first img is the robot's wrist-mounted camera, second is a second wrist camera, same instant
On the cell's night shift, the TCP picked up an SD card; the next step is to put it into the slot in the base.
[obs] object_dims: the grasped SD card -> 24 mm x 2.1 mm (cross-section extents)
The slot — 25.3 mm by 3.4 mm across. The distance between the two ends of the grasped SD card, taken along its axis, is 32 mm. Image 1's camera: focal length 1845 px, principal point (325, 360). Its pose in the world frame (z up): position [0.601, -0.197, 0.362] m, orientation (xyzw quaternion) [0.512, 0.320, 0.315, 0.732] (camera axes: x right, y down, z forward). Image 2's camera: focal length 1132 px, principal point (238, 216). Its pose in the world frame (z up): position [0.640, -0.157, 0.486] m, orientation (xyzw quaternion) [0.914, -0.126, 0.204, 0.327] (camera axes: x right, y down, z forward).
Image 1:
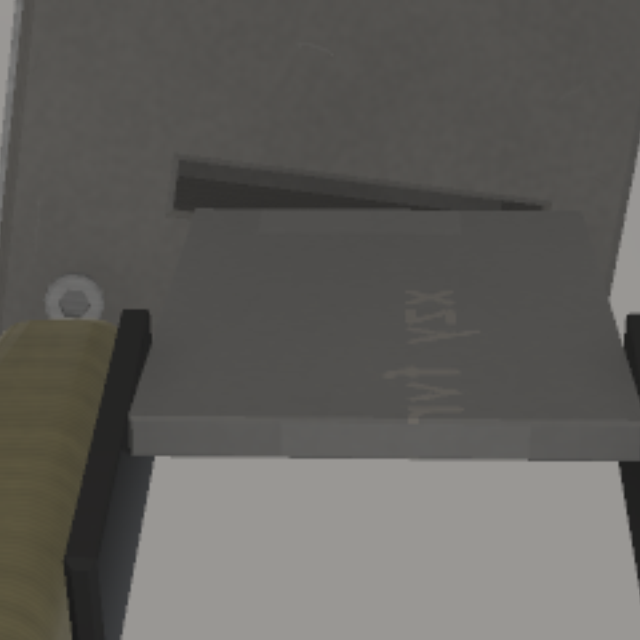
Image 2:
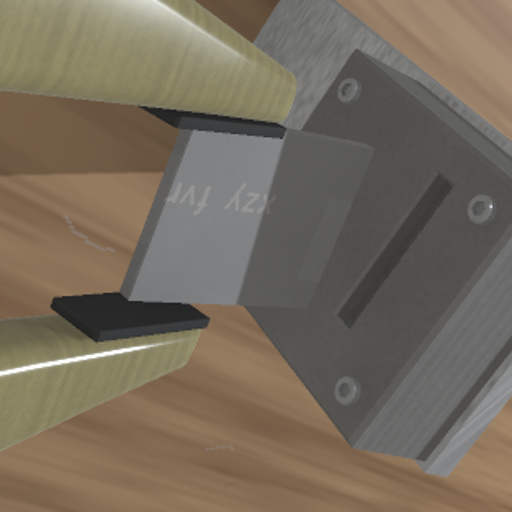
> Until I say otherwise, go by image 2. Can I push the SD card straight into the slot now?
No. Swing the SD card's rear end 9 deg up in the image and 4 deg away from the camera, pivoting on its leading end. Turn it 9 deg clockwise, as seen from its rear end. Move the SD card 0.6 mm down in the image and 1.2 mm towards the camera. Then push it straight in.
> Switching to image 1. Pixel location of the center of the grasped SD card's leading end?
(387, 224)
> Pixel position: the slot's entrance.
(360, 208)
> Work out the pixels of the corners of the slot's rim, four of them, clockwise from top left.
(179, 160), (544, 206), (535, 255), (173, 210)
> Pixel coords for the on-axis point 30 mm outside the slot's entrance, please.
(431, 327)
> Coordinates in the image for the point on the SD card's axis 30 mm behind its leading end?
(386, 422)
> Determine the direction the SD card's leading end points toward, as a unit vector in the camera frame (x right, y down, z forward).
[0.03, -0.38, 0.92]
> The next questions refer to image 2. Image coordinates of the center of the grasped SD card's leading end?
(336, 227)
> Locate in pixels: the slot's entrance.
(391, 252)
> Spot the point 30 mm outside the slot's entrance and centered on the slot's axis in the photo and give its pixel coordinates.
(240, 196)
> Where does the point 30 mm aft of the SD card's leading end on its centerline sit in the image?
(169, 207)
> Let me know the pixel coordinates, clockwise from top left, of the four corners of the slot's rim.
(436, 173), (450, 186), (347, 328), (335, 314)
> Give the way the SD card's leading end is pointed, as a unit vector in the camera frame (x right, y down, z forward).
[0.71, 0.08, 0.70]
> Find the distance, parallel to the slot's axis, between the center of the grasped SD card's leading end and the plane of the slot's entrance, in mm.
10.9 mm
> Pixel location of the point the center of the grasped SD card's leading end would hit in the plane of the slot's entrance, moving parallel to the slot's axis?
(386, 245)
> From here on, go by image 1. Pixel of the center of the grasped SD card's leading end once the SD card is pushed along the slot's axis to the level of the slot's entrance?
(365, 190)
